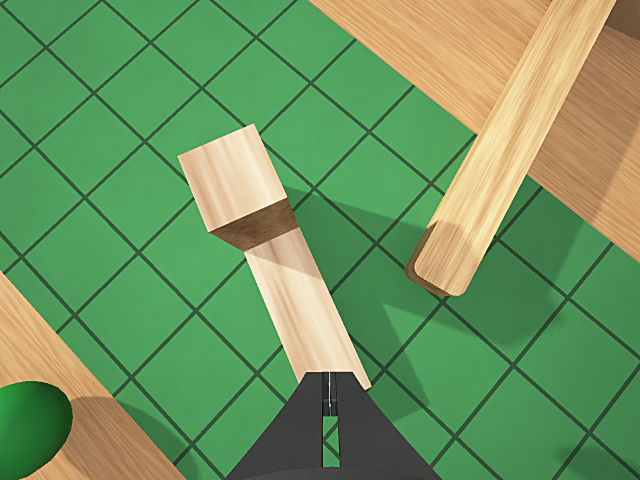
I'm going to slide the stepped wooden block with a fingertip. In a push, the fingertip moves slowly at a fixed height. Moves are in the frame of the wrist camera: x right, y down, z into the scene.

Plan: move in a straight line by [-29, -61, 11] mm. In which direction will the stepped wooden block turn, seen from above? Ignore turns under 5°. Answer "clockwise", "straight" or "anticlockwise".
straight

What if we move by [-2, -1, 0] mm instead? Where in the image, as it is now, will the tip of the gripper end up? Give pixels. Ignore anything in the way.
[322, 376]

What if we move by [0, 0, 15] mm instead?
[328, 362]
